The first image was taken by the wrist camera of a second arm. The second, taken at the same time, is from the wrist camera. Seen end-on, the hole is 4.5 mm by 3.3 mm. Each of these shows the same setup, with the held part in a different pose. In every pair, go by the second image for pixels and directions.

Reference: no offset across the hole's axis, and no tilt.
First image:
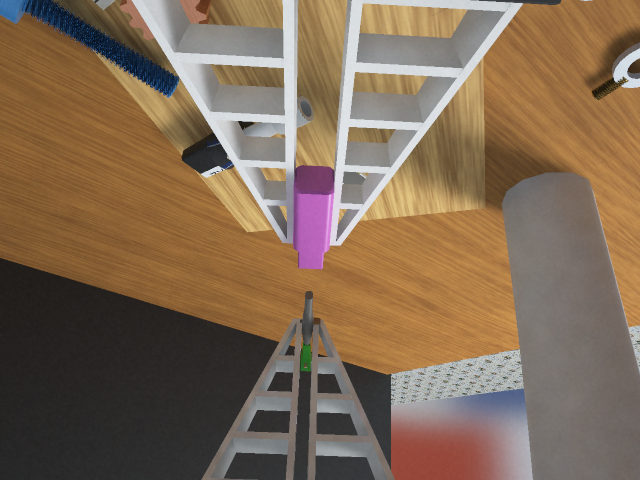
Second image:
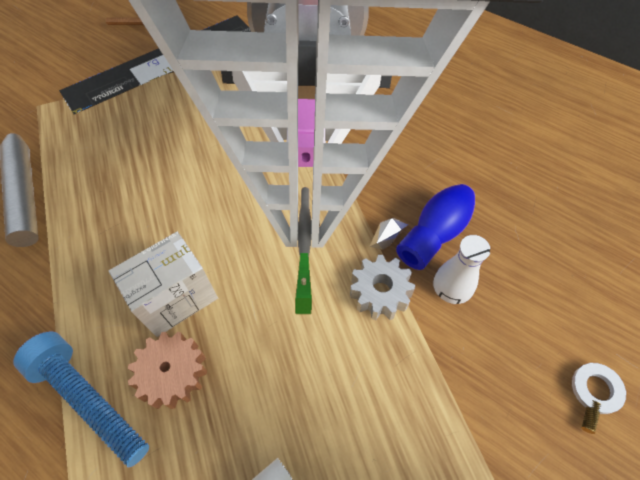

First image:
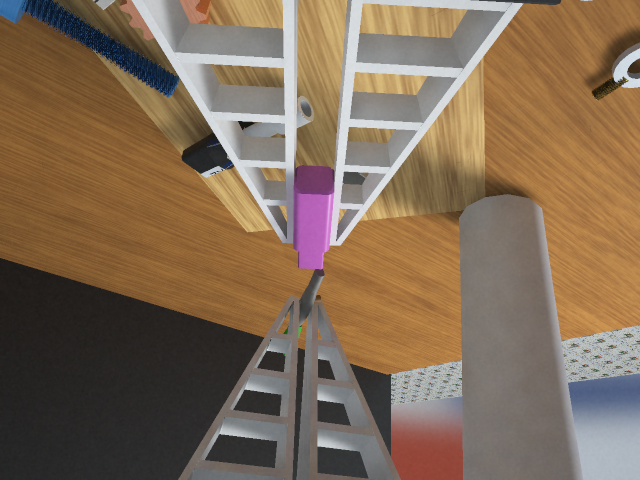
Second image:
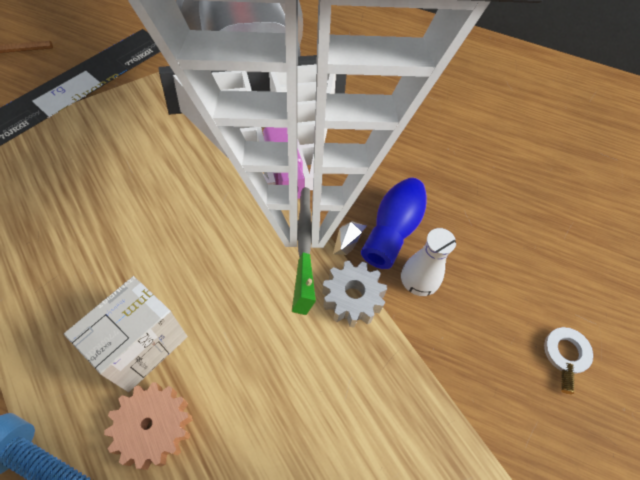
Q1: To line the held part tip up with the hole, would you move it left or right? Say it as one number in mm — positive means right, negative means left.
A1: -4
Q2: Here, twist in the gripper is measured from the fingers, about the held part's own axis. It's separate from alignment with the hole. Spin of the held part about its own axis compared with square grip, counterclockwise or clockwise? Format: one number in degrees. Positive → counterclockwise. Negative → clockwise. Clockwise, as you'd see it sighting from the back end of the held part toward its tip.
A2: -20.7
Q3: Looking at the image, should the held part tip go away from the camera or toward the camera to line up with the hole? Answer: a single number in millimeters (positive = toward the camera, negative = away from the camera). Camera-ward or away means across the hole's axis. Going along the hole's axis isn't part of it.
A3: -1
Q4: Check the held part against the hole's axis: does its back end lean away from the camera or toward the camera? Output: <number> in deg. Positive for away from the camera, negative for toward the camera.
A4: -3.6
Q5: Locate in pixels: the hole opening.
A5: x=293, y=189
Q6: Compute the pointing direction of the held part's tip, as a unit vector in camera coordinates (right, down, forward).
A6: [-0.01, -0.73, 0.69]
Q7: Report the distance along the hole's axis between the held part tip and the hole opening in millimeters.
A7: 4 mm

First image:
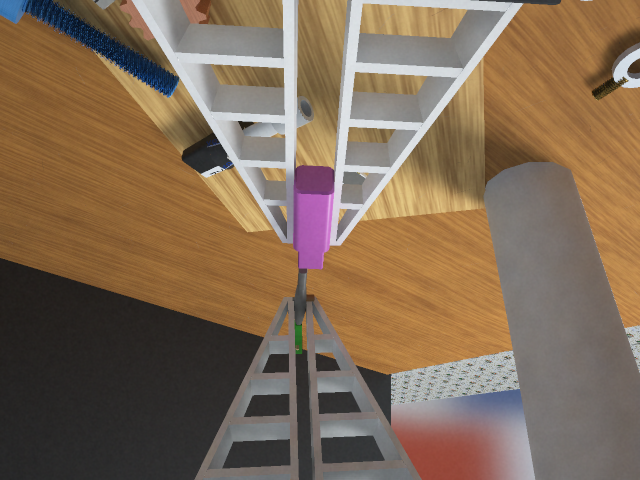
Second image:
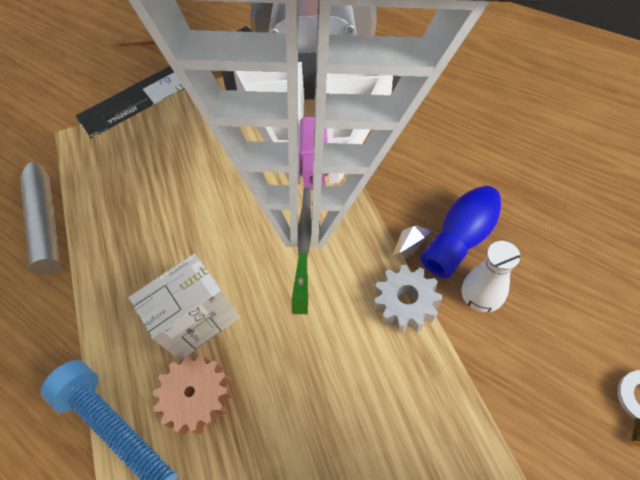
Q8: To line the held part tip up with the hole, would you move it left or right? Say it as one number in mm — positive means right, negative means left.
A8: 2
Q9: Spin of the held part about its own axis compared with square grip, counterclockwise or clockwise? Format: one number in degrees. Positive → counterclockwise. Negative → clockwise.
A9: 0.0
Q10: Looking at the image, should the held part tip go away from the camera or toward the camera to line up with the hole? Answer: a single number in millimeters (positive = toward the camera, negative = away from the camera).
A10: 0
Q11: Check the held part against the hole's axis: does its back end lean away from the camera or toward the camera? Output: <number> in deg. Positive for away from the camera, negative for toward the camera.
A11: 0.1
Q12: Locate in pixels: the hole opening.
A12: x=314, y=180
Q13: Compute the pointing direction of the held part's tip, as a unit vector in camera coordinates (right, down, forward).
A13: [0.02, -0.73, 0.69]
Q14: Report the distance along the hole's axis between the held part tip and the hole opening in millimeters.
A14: 6 mm

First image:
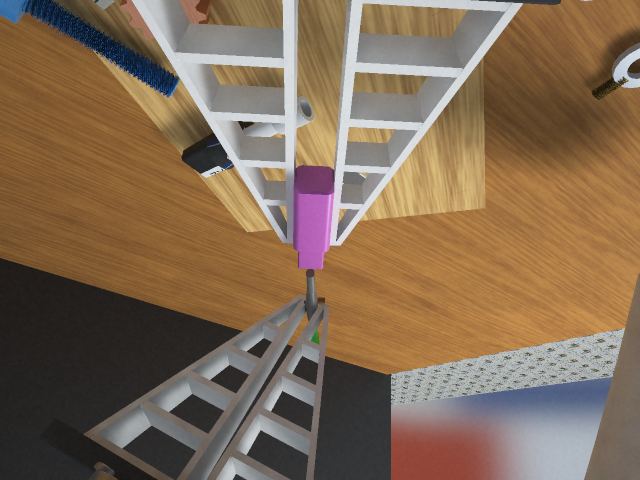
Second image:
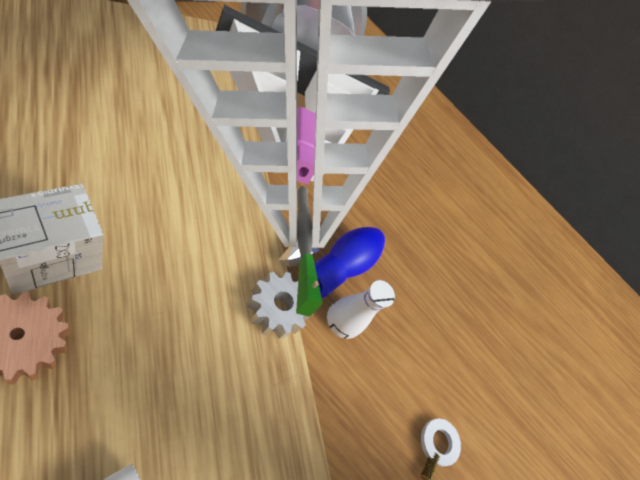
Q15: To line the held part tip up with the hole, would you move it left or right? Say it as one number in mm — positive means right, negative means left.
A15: 0
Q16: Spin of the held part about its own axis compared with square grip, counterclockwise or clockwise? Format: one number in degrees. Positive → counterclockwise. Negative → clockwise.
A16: -27.9
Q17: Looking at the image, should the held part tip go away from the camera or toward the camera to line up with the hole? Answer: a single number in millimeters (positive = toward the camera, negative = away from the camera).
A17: 1
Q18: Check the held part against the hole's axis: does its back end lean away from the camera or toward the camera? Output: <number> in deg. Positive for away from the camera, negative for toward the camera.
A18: 1.6
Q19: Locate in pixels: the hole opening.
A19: x=303, y=172
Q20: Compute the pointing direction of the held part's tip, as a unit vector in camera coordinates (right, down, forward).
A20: [-0.07, -0.75, 0.66]
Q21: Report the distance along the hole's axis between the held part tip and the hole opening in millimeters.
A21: 9 mm

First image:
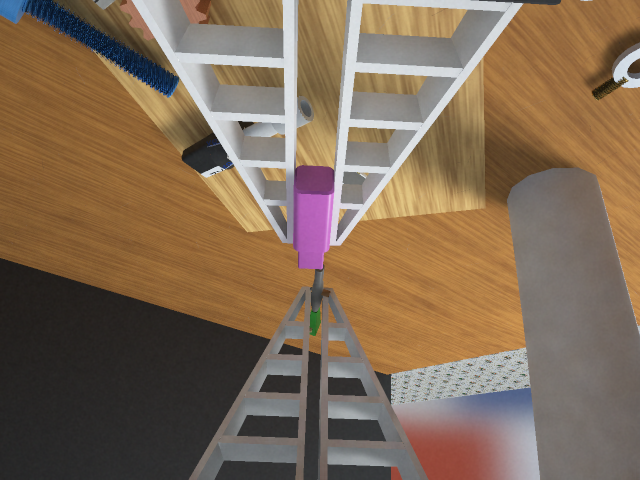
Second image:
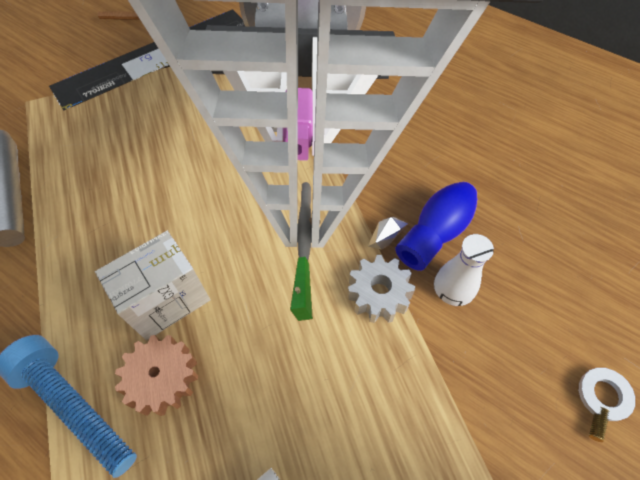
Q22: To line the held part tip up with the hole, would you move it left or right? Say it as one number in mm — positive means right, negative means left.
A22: -3
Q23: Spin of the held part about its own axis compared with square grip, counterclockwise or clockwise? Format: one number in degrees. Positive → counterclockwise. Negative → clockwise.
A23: 18.5
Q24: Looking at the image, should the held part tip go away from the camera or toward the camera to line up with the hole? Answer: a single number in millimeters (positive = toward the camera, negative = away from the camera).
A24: 6
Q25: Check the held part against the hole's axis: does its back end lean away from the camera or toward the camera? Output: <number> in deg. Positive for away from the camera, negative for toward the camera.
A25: 7.7
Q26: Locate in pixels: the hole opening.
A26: x=297, y=149
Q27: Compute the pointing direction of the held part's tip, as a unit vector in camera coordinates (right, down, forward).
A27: [0.01, -0.81, 0.59]
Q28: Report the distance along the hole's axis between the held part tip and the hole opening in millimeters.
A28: 12 mm
